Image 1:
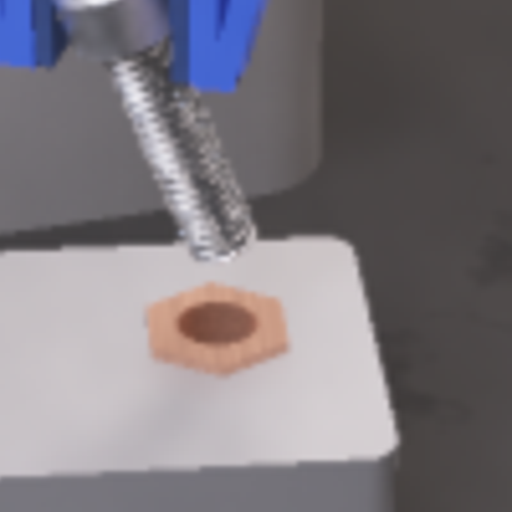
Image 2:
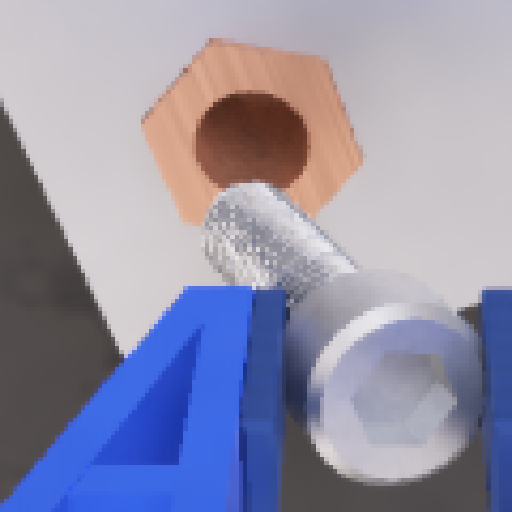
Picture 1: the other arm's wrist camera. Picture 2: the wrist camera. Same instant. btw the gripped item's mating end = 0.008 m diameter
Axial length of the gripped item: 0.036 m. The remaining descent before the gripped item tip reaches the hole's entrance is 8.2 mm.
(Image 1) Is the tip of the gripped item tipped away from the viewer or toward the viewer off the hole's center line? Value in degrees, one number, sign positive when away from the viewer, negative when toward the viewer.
2
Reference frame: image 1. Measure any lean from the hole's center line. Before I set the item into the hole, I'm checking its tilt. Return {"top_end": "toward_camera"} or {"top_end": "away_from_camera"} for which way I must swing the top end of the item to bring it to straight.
{"top_end": "away_from_camera"}
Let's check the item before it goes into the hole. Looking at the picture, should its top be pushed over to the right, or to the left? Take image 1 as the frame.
Right
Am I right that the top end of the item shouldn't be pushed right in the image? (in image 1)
No
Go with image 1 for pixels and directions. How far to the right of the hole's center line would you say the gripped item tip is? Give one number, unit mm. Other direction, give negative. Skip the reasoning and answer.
0.8
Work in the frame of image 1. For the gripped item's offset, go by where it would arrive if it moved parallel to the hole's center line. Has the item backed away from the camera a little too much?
Yes
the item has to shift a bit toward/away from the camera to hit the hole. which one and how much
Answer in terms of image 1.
toward, 3.3 mm
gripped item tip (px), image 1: [224, 244]
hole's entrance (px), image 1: [217, 323]
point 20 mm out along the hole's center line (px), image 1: [215, 164]
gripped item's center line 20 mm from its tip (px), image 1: [158, 94]
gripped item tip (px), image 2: [248, 228]
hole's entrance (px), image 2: [252, 145]
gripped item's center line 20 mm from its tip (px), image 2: [327, 315]
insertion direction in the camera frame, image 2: [0.00, -0.49, 0.87]
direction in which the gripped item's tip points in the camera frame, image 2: [-0.33, -0.36, 0.87]
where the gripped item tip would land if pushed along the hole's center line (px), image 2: [254, 185]
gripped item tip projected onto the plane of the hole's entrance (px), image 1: [224, 307]
